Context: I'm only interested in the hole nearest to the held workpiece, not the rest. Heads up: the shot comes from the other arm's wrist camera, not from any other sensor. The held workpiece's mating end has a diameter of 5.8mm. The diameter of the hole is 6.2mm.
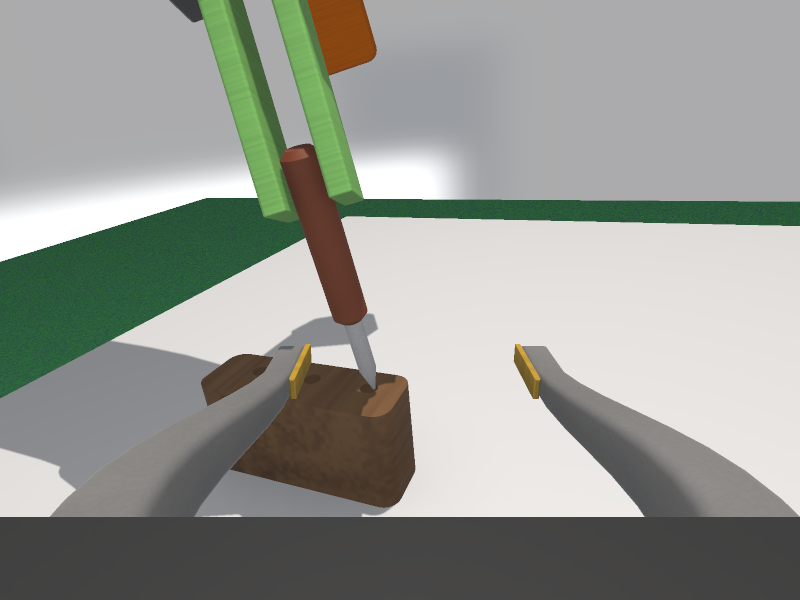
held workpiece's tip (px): [374, 388]
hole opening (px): [368, 388]
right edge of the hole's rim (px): [377, 386]
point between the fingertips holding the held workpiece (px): [317, 208]
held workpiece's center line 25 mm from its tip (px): [354, 327]
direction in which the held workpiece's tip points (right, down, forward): [0.22, 0.85, 0.49]
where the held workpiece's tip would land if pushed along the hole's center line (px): [374, 390]
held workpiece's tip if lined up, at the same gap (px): [368, 386]
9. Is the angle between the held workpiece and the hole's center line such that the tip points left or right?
right
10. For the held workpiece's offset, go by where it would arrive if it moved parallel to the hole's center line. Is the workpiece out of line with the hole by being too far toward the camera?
Yes
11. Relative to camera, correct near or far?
Far
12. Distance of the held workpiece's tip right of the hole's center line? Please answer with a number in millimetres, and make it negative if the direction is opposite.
+1.7
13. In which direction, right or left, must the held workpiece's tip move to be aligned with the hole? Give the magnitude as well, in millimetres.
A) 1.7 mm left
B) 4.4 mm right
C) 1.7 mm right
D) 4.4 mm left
A
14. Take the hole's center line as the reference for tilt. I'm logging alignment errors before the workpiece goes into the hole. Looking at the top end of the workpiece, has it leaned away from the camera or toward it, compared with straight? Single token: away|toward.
toward
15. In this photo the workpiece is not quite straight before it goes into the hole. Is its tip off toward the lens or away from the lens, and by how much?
Away from the lens, 4.9°
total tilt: 9.9°
